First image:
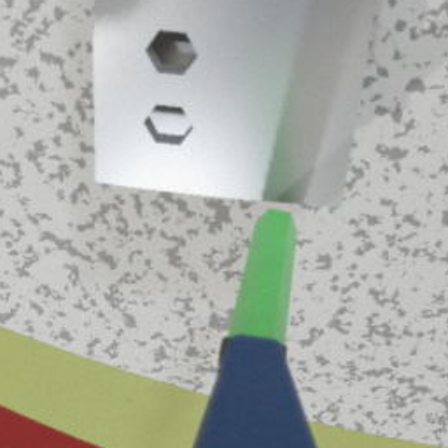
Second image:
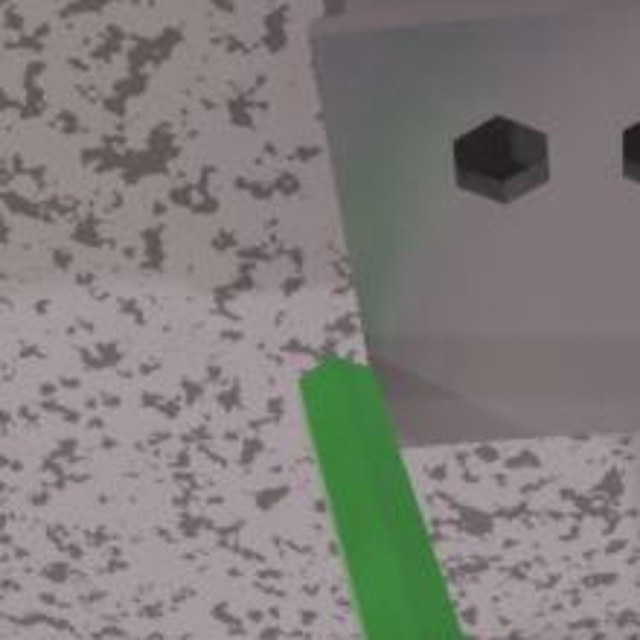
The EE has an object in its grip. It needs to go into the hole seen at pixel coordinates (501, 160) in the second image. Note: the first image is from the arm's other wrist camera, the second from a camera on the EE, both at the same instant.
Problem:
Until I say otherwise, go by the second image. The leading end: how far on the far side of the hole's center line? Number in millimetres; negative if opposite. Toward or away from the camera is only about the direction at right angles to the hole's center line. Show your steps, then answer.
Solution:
The second image: leading end at (335, 390), hole at (501, 160)
The first image: leading end at (276, 226), hole at (168, 125)
Let g be the gap along the axis, d the offset away from the second image's camera, and s the offset to the right in the second image
s ≈ -22.1 mm
In the second image it looks 29.7 mm out along the axis: 0.5 g + 0.86 d + 0.12 s = 29.7
In the first image it looks 36.9 mm across the axis (right is positive): 0.99 d - 0.12 s = 36.9
Solving: g = 5.2 mm, d = 34.6 mm
Answer: +34.6
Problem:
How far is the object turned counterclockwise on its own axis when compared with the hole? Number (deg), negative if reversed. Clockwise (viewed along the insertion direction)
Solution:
-5
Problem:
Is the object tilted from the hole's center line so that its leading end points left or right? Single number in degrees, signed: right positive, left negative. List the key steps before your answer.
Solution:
Leading end at (335, 390)
30 mm back along its center line: (375, 521)
If it were straight, that would be at (327, 543)
The difference has a component of 49.2 px right
At about 8.02 px/mm, that's 49.2 / 8.02 = 6.1 mm
Its back end leans asin(6.1 / 30) = 12° that way, so its leading end points left
Answer: -12
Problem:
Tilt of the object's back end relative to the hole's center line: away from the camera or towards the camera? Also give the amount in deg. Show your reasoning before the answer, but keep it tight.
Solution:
If it were straight, the object would be seen about 40° from end-on
It's seen about 35° from end-on
Its back end leans 40 - 35 = 5° towards the camera, so its leading end points away from the camera
Answer: towards, 5 degrees
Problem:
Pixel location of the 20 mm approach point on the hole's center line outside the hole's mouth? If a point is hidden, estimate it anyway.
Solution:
(510, 245)
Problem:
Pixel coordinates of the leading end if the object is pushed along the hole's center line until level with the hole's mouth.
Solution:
(337, 366)
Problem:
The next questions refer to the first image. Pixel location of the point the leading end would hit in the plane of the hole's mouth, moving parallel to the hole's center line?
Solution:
(276, 215)
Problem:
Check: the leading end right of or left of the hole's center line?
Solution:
right
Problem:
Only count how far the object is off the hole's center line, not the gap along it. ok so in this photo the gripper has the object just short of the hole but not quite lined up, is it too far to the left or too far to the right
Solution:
too far to the right
